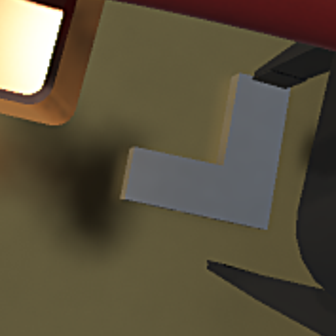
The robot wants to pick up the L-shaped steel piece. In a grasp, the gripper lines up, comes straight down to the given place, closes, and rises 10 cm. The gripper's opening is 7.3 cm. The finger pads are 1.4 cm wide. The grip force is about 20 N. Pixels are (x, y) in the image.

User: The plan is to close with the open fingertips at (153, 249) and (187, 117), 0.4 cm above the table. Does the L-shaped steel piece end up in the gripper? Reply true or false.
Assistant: true
